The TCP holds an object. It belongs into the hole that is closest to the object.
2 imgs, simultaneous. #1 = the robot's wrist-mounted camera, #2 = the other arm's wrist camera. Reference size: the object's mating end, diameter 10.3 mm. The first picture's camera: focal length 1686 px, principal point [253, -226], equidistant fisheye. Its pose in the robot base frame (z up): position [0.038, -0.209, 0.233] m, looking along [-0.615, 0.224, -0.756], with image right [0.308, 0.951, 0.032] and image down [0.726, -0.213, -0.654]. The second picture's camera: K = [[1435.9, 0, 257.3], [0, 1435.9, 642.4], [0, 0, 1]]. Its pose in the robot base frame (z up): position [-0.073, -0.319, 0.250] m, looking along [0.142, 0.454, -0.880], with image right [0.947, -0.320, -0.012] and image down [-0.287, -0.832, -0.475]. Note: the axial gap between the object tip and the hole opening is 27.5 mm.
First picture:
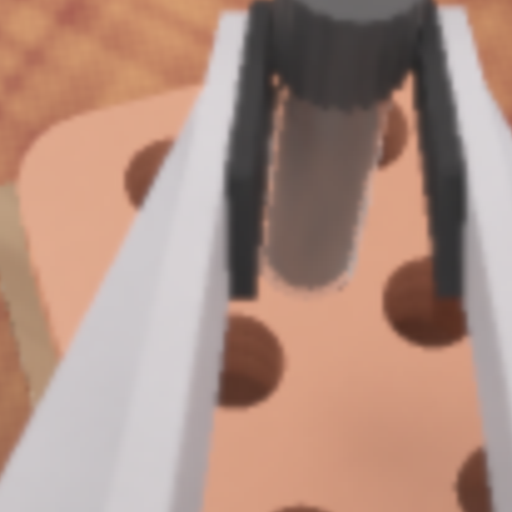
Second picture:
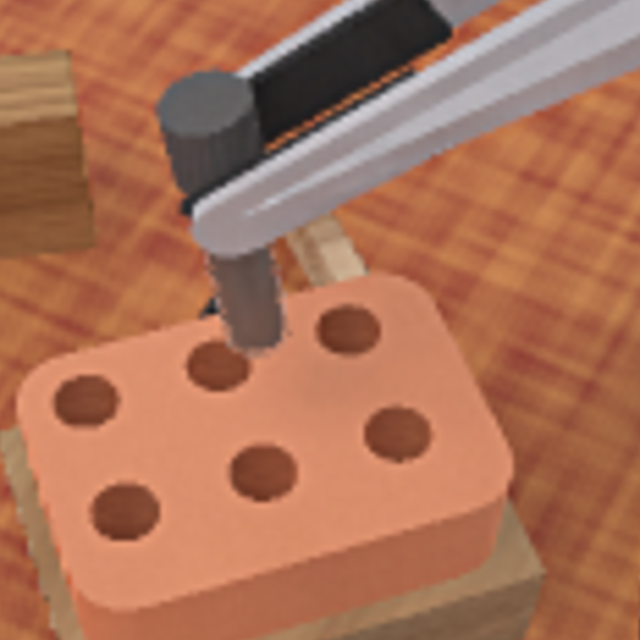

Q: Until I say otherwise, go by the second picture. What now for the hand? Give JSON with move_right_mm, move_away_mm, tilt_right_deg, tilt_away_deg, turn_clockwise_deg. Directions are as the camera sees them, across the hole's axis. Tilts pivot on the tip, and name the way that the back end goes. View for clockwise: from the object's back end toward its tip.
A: {"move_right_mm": 0.5, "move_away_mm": -6.7, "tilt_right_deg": 8, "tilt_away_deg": -2, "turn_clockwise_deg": 0}
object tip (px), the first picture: [305, 261]
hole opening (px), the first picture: [233, 361]
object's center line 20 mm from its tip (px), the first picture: [325, 144]
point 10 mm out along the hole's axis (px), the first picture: [235, 329]
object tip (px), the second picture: [258, 335]
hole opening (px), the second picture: [263, 472]
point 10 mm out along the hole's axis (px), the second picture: [262, 437]
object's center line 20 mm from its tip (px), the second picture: [236, 241]
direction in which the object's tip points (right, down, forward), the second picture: [0.16, 0.50, 0.85]
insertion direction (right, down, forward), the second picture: [0.01, 0.48, 0.88]
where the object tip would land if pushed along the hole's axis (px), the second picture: [260, 440]
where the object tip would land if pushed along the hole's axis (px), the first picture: [291, 358]
